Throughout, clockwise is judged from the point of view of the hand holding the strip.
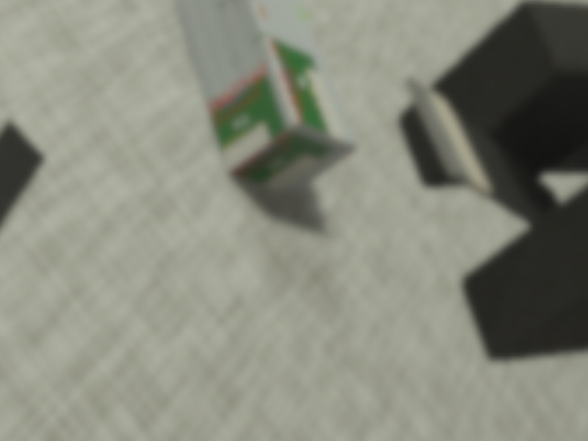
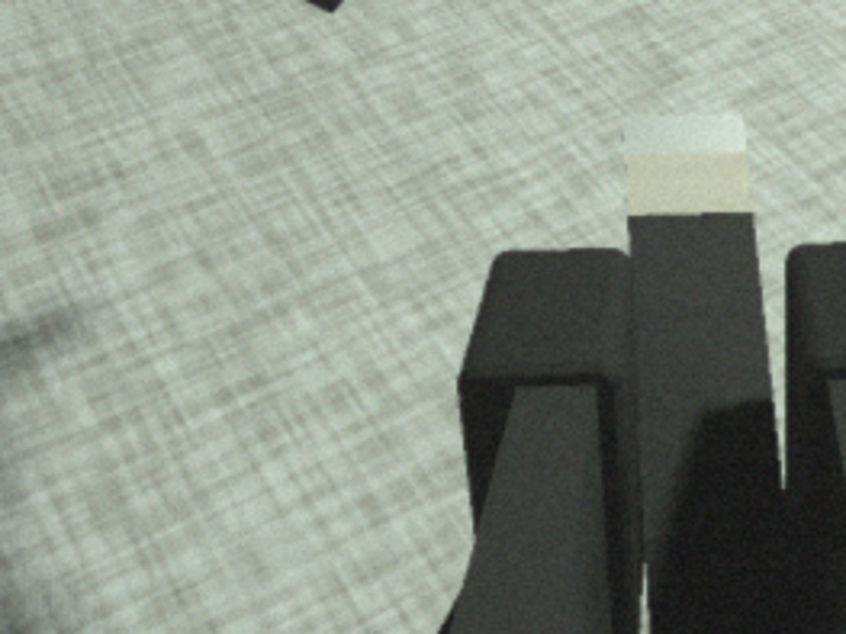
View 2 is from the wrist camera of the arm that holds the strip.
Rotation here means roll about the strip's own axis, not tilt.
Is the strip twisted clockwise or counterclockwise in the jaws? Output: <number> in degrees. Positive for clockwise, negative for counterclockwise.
4
